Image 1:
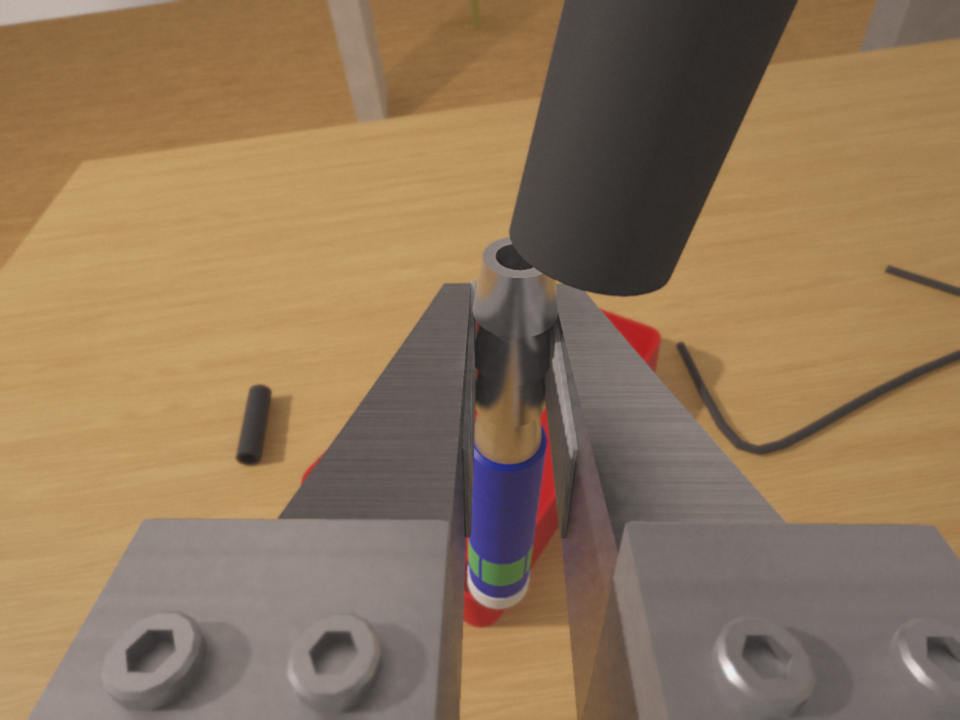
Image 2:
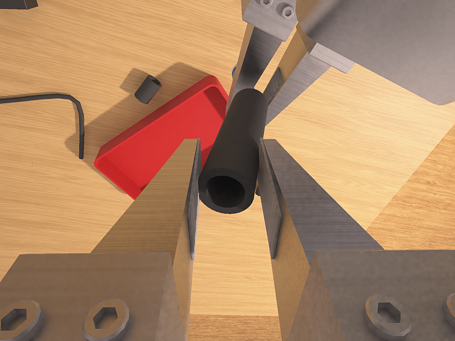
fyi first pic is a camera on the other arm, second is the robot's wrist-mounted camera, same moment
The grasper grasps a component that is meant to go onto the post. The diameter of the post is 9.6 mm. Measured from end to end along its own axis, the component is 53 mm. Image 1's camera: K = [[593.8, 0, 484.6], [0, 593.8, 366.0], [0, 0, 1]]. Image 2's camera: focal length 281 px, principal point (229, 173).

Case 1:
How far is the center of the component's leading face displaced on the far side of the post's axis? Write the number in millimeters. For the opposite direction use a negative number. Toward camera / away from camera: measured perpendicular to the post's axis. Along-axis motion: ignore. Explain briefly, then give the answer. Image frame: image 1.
Image 1: leading end at (589, 251), post at (518, 256)
Image 2: leading end at (249, 105), post at (250, 122)
Let g be the gap along the axis, d the offset away from image 1's camera, and s the offset to the right in image 1
s ≈ 6.5 mm
In image 1 it looks 0.8 mm out along the axis: 0.83 g + 0.56 d - 0.04 s = 0.8
In image 2 it looks 0.9 mm across the axis (right is positive): -0.71 d - 0.71 s = 0.9
Solving: g = 6.5 mm, d = -7.8 mm
Final answer: -7.8
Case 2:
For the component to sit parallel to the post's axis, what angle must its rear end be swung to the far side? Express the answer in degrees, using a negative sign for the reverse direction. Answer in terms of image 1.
-6
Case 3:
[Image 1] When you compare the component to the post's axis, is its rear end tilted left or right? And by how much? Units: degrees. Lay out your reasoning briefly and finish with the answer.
Leading end at (589, 251)
10 mm back along its center line: (629, 134)
If it were straight, that would be at (607, 136)
The difference has a component of 22.5 px right
At about 13.62 px/mm, that's 22.5 / 13.62 = 1.7 mm
Its rear end leans asin(1.7 / 10) = 10° that way, so its leading end points left
Final answer: 10 degrees right
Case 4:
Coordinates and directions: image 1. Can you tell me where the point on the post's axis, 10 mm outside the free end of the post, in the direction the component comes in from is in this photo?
(524, 165)
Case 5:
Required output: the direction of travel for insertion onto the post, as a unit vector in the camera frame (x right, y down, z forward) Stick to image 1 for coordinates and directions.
[-0.01, 0.71, 0.71]
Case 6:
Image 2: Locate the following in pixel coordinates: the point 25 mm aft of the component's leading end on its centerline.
(241, 136)
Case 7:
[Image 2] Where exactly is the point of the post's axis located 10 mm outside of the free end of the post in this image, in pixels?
(252, 133)
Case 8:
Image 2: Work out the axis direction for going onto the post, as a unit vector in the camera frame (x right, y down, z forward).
[-0.03, -0.59, 0.81]
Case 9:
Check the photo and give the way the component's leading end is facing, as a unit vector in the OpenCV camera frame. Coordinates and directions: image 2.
[0.17, -0.58, 0.80]
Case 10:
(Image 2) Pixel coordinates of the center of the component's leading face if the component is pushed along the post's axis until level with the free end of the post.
(248, 99)
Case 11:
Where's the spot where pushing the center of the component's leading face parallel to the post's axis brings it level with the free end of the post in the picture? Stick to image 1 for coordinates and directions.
(579, 310)
